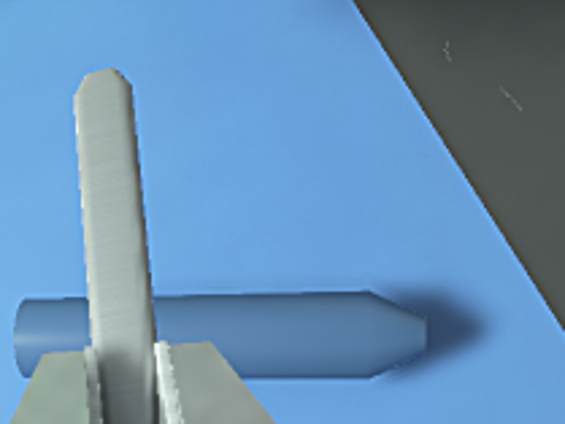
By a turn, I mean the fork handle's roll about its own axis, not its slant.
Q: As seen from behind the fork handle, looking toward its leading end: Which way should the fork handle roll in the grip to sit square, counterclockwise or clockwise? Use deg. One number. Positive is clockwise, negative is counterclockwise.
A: 14

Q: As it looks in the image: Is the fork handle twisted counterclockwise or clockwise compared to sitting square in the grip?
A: Counterclockwise

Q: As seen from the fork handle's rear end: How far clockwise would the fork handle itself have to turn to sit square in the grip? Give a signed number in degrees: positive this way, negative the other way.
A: 14

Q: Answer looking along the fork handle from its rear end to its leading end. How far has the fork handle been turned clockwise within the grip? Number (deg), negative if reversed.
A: -14

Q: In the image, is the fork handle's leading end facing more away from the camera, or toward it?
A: Away
